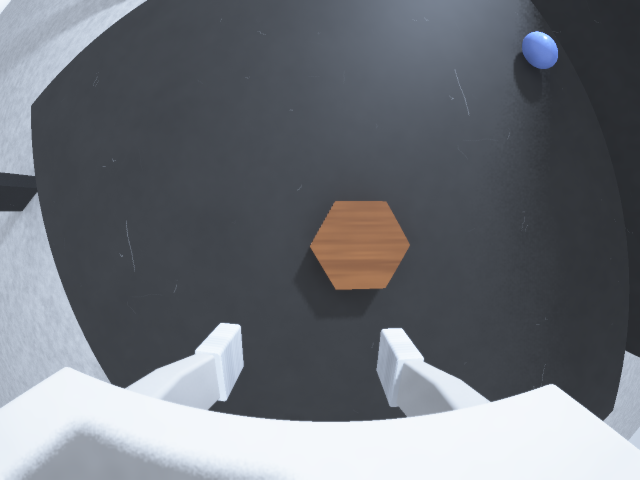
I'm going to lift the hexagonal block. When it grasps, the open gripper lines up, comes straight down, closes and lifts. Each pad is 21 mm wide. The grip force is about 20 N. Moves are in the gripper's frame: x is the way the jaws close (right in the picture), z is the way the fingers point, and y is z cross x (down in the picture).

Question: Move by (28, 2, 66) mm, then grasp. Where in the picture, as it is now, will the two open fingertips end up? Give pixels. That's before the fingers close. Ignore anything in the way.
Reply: (306, 310) and (397, 310)

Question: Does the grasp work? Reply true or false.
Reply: false

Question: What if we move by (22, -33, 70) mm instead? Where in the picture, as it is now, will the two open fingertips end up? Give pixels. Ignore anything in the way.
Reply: (299, 259) and (391, 261)

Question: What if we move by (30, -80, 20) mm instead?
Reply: (310, 179) and (432, 186)
